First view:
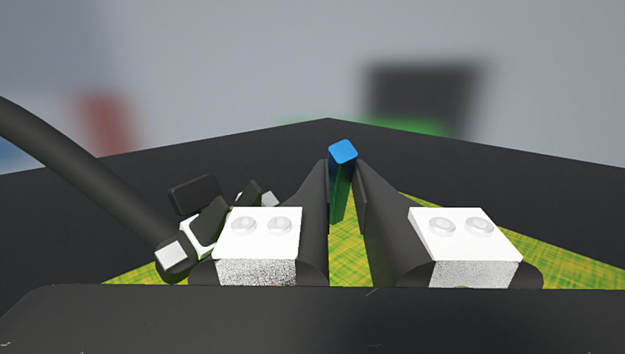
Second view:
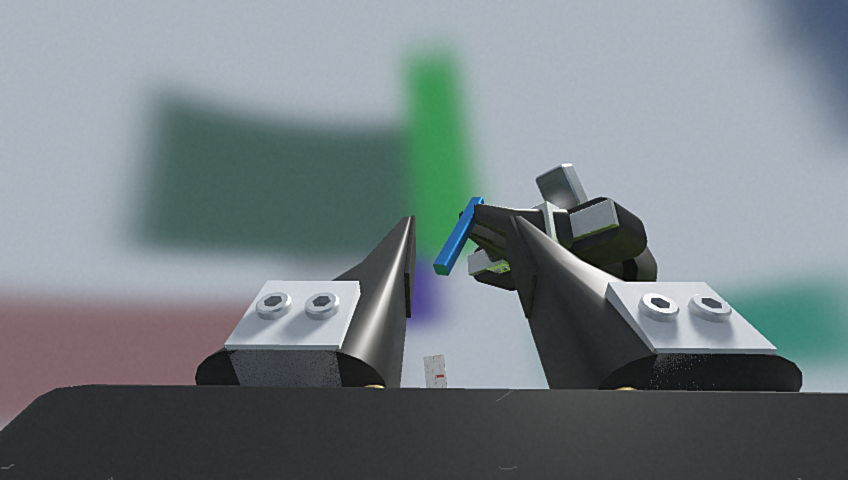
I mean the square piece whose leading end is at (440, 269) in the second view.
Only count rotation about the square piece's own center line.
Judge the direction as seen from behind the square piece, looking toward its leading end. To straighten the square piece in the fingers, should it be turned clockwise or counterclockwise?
Clockwise
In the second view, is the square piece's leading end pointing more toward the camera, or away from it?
Toward
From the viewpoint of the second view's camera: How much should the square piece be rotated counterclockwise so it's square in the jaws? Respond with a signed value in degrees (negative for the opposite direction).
+28
